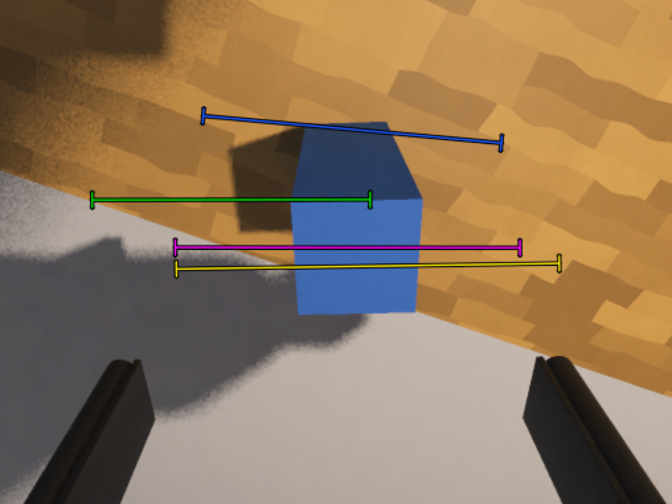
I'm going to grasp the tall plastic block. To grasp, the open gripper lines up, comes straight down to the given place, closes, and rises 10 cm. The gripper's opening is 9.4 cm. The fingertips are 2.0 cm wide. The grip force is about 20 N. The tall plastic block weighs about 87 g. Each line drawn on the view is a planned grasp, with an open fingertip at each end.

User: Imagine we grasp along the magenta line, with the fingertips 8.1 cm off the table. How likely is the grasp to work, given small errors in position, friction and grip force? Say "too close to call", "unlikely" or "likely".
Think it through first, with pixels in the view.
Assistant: Open fingertips: (175, 247) and (519, 247)
Way in: clear.
The fingers overlap it by 0.5 cm from their tips.
Width at the pads: 3.2 cm
Once gripped, the pads press on it head-on.
Weight: about 87 g
Center of mass: (350, 200), 0.1 cm horizontally from the middle of where it's gripped
The pads can hold that.
Answer: likely
